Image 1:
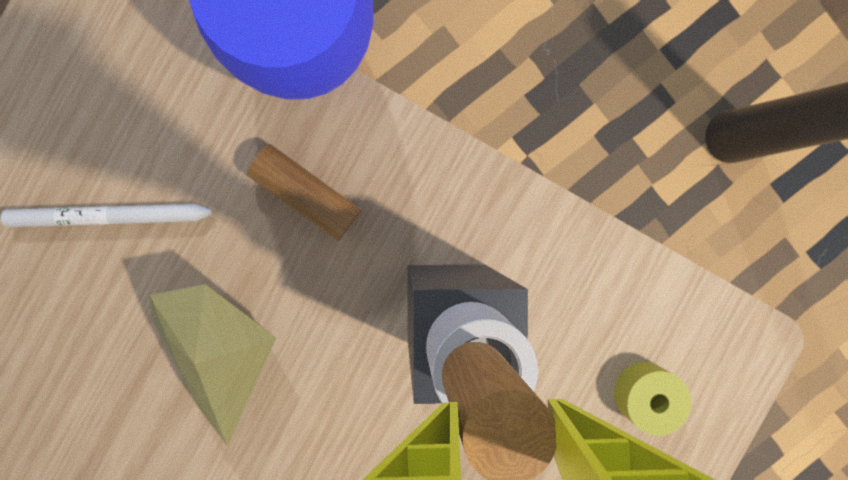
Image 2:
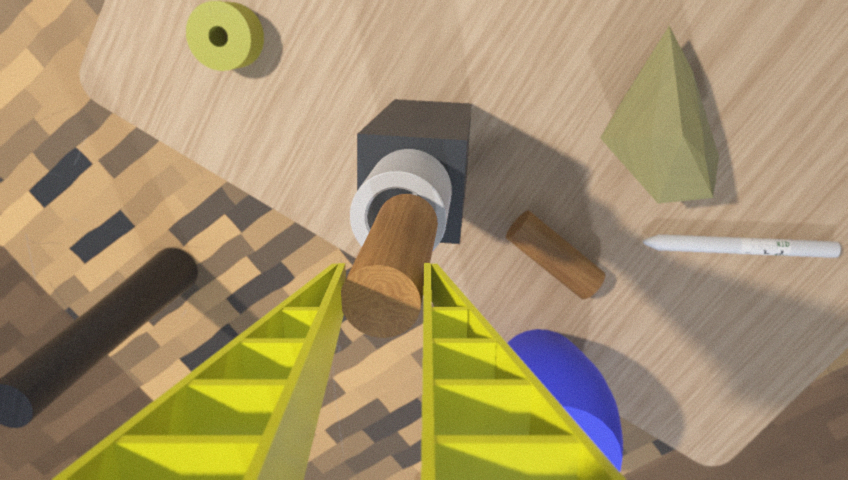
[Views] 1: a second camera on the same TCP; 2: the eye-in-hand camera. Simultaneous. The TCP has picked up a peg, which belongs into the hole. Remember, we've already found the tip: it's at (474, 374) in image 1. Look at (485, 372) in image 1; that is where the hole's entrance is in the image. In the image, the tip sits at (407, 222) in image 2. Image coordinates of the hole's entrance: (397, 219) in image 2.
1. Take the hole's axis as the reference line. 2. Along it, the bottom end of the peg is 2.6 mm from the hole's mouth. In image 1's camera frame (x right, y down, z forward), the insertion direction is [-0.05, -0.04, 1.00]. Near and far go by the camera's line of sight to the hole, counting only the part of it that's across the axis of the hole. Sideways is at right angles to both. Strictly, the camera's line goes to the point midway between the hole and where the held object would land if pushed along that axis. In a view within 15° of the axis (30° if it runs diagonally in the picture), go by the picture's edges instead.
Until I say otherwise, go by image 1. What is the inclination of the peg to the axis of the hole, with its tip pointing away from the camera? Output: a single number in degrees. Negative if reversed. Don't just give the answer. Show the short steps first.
Tip at (474, 374)
50 mm back along its center line: (507, 432)
If it were straight, that would be at (506, 440)
The difference has a component of 6.7 px nearer to the camera
At about 4.81 px/mm, that's 6.7 / 4.81 = 1.4 mm
Its back end leans asin(1.4 / 50) = 2° that way, so its tip points further from the camera
So: +2
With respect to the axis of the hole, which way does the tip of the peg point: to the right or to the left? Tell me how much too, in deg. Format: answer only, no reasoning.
1 degree left
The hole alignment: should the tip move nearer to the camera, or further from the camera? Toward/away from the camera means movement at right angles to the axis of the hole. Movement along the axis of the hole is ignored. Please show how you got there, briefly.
Image 1: tip at (474, 374), hole at (485, 372)
Image 2: tip at (407, 222), hole at (397, 219)
Let g be the gap along the axis, d the offset away from image 1's camera, and s the offset to the right in image 1
s ≈ -3.1 mm
In image 1 it looks -0.9 mm out along the axis: 0.29 g + 0.96 d + 0.03 s = -0.9
In image 2 it looks -0.2 mm out along the axis: 0.34 g - 0.63 d + 0.7 s = -0.2
Solving: g = 2.7 mm, d = -1.7 mm
So: further
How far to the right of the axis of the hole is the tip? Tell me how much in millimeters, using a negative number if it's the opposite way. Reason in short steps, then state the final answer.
Tip at (474, 374), hole at (485, 372)
Gap along the axis ≈ 2.6 mm
Pushed straight in, it lands at (473, 372)
Its miss has a component of 10.6 px to the left
Scale that way ≈ 3.46 px/mm
Offset = 10.6 / 3.46 = 3.1 mm
So: -3.1
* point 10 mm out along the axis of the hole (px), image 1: (490, 382)
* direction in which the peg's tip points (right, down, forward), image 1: [-0.05, -0.01, 1.00]
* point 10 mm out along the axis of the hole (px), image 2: (393, 229)
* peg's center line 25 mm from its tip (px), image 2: (396, 254)
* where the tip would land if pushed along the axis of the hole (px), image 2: (408, 220)
